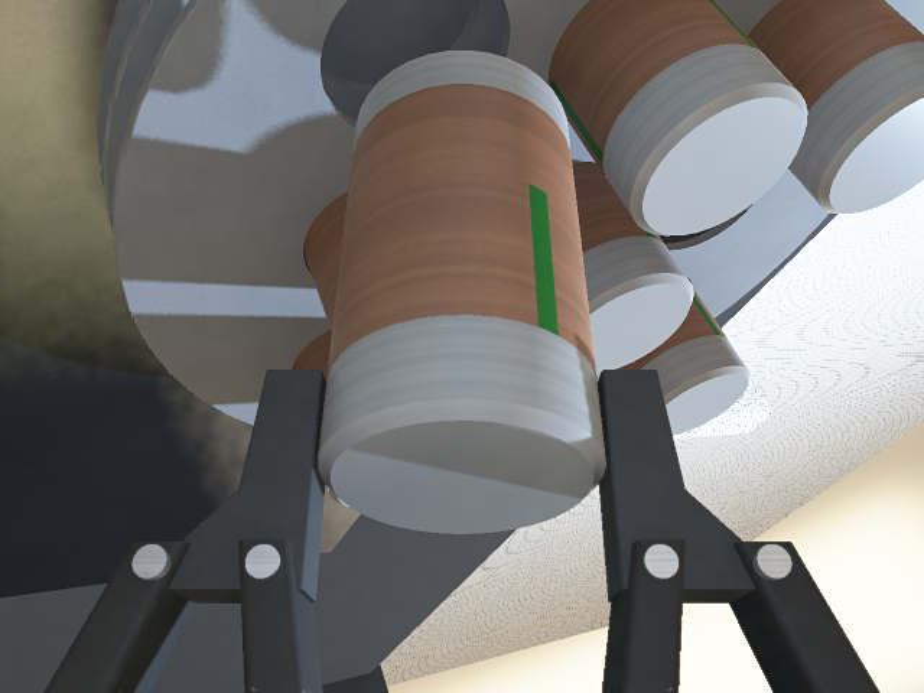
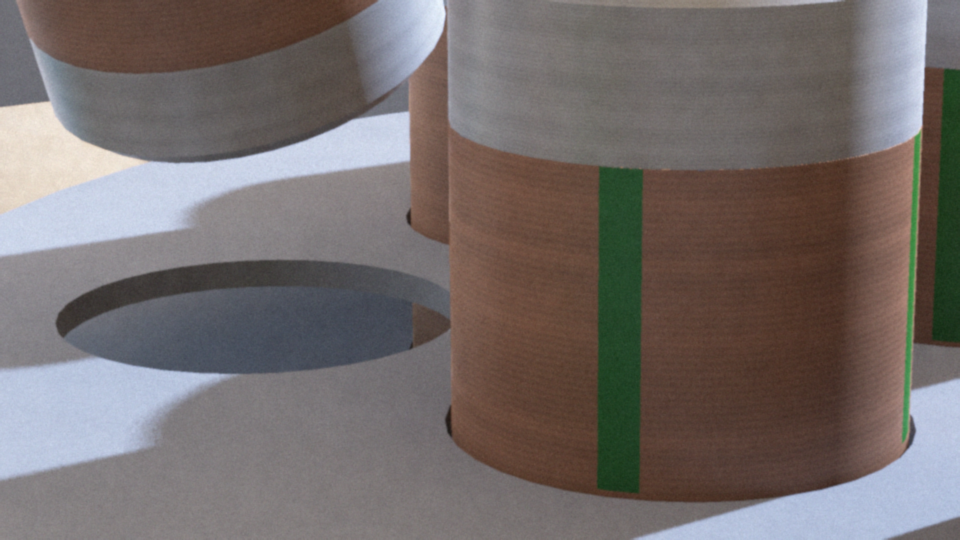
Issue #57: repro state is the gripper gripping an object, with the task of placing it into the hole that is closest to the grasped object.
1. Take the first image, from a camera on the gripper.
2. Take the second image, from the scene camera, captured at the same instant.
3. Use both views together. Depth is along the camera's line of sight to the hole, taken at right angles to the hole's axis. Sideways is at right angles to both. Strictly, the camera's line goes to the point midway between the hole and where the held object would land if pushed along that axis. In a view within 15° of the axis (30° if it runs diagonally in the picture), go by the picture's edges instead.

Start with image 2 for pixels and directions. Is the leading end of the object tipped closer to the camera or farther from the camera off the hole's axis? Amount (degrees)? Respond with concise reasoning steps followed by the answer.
If it were straight, the object would be seen about 80° from end-on
It's seen about 63° from end-on
Its rear end leans 80 - 63 = 17° closer to the camera, so its leading end points farther from the camera
=> farther, 17°
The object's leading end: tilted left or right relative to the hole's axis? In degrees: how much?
right, 12°
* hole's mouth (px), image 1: (418, 57)
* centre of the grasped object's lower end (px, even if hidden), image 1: (462, 136)
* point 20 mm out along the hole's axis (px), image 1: (448, 113)
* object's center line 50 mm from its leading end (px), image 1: (462, 333)
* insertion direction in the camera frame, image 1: [-0.35, -0.78, 0.52]
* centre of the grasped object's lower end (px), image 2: (251, 65)
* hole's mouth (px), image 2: (259, 312)
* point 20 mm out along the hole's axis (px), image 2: (253, 135)
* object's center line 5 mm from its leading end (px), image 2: (240, 24)
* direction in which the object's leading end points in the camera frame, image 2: [0.19, 0.82, 0.54]
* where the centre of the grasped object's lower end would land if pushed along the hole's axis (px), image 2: (260, 311)
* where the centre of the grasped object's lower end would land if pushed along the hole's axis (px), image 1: (418, 57)
